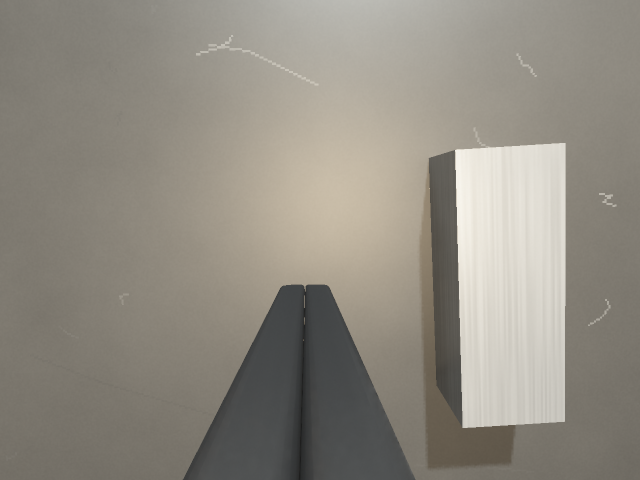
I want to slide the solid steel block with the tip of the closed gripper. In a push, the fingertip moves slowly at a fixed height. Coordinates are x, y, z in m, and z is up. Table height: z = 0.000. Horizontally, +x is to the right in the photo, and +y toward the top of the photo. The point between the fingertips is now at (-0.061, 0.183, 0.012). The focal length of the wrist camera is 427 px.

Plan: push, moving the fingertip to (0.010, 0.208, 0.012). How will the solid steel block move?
It slides, and turns clockwise by about 50° (seen from above).
